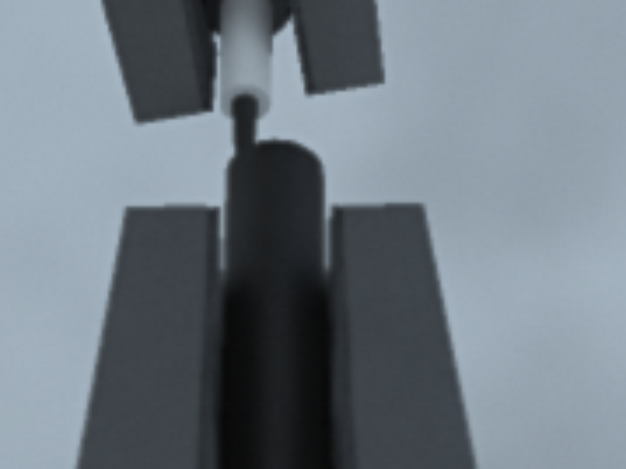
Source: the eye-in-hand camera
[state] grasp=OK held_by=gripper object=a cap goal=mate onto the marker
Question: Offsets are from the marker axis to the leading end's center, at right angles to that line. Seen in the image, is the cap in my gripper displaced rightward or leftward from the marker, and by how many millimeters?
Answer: Rightward, 3.3 mm

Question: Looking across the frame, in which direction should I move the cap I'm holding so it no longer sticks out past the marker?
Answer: To the left.

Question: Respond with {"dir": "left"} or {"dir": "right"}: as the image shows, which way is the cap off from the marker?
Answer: {"dir": "right"}
